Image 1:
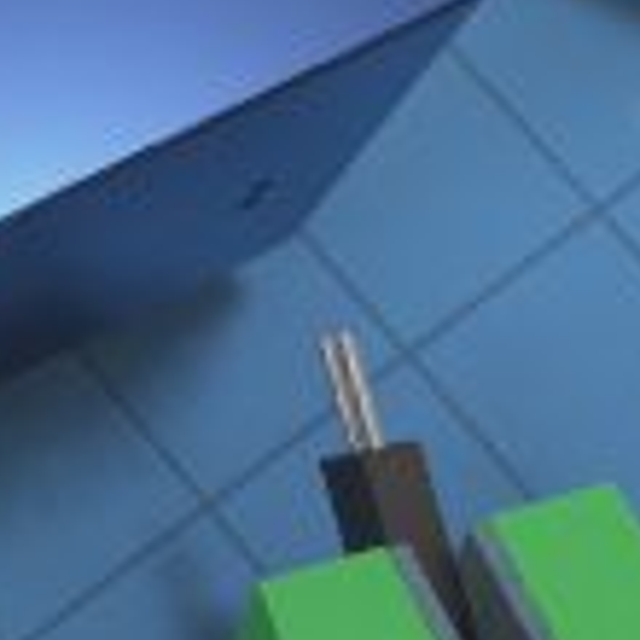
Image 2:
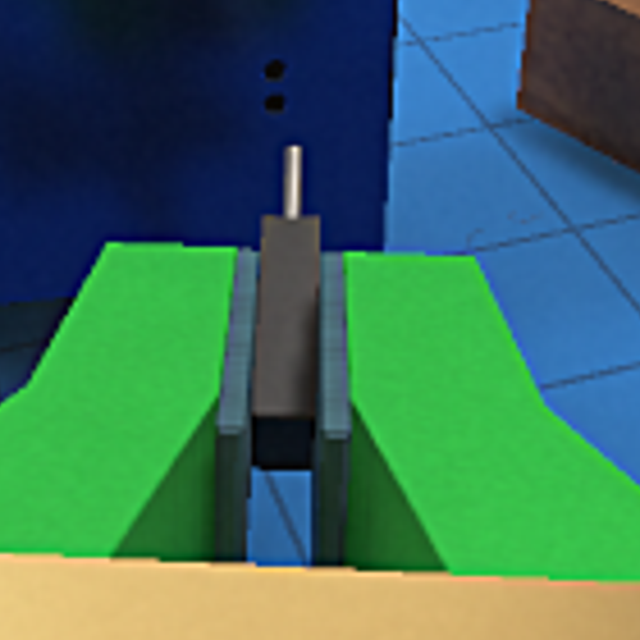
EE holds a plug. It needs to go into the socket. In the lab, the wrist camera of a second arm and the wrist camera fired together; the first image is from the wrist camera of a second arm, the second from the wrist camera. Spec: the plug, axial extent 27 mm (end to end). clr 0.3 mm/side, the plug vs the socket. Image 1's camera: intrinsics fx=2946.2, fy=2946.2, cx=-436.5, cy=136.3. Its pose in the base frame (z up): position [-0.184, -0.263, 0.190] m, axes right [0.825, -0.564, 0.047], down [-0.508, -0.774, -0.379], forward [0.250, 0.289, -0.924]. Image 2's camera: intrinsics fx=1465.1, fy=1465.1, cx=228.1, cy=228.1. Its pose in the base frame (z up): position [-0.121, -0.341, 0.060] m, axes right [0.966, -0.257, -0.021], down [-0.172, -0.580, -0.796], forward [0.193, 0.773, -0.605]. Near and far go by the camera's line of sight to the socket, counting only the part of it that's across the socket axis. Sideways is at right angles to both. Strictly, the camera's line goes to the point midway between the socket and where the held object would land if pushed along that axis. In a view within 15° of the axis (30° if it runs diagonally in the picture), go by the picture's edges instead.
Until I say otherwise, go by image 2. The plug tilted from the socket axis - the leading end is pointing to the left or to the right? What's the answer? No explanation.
right
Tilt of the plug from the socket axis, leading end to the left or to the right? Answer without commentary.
right
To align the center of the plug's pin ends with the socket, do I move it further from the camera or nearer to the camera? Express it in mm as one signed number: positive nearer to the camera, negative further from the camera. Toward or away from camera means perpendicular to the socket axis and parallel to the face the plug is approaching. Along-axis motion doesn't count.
0
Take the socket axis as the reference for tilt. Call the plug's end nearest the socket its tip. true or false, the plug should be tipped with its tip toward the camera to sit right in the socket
false
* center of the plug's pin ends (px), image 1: (334, 335)
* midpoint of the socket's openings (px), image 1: (254, 195)
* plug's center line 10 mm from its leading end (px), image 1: (373, 469)
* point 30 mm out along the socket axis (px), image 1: (480, 551)
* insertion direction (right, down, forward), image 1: [-0.46, -0.83, 0.32]
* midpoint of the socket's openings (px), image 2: (275, 88)
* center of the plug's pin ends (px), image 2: (293, 165)
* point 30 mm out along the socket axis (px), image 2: (339, 299)
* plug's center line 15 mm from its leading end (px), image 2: (288, 311)
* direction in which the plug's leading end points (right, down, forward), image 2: [0.06, -0.78, 0.62]
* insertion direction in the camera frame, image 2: [-0.13, -0.60, 0.79]
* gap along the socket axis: 12 mm
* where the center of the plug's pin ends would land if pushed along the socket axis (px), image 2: (271, 92)
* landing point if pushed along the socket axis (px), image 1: (248, 199)
